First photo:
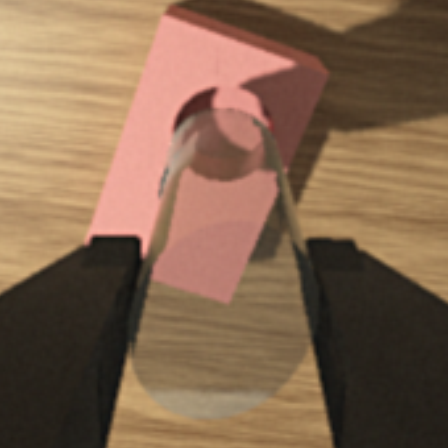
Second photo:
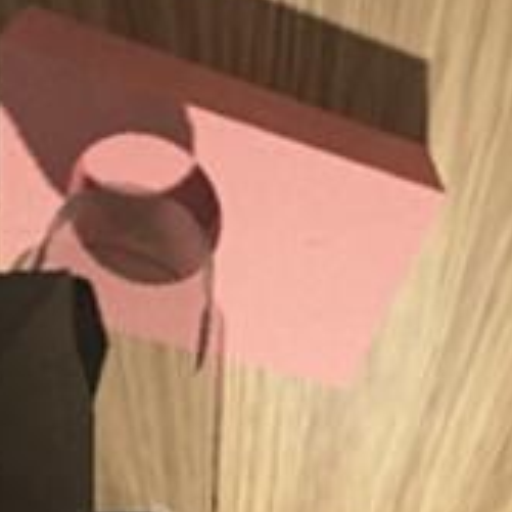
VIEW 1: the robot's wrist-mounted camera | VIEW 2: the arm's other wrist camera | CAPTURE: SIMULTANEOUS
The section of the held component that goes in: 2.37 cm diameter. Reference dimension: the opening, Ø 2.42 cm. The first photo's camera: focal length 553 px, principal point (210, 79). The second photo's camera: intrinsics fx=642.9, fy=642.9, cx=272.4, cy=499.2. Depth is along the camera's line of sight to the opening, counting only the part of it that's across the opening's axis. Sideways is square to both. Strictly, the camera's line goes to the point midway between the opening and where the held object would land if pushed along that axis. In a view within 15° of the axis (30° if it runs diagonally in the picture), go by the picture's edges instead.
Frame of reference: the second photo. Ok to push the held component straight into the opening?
Yes. It's lined up and straight, so push it straight in.
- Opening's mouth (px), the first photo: (223, 134)
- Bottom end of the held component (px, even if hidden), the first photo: (223, 158)
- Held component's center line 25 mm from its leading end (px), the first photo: (222, 218)
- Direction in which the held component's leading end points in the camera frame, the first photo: [0.03, -0.27, 0.96]
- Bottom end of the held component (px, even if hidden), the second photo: (133, 262)
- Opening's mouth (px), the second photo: (145, 216)
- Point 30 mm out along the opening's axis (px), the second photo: (115, 328)
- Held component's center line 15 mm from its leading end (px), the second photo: (117, 323)
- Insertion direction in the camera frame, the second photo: [0.00, -0.76, 0.65]
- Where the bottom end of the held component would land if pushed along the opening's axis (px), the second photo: (145, 216)
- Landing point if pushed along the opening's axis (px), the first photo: (223, 134)

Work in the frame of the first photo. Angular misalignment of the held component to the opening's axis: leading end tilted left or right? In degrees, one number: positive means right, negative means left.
0
